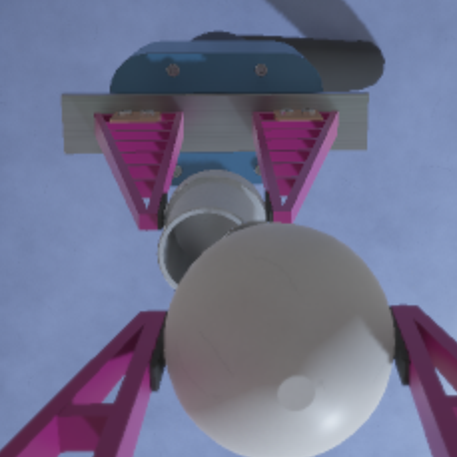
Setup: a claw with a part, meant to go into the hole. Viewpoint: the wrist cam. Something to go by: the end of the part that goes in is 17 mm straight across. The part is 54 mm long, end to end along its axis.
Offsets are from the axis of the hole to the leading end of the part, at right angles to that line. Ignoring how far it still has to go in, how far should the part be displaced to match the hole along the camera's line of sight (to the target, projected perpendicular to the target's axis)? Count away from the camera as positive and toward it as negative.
+2.5 mm
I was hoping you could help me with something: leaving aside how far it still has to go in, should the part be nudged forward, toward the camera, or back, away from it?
back
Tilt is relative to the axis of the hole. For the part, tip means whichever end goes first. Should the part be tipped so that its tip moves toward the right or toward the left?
Its tip should move toward the right.
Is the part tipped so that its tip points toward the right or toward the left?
Its tip points toward the left.
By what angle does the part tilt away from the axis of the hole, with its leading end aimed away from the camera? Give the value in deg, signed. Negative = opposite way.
5
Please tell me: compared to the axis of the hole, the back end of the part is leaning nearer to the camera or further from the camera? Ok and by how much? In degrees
5 degrees nearer
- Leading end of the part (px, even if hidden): [255, 258]
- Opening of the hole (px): [207, 255]
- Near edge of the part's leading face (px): [260, 222]
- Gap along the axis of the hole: 4.6 mm
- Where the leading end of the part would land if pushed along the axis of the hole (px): [256, 250]
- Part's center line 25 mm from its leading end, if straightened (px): [252, 316]
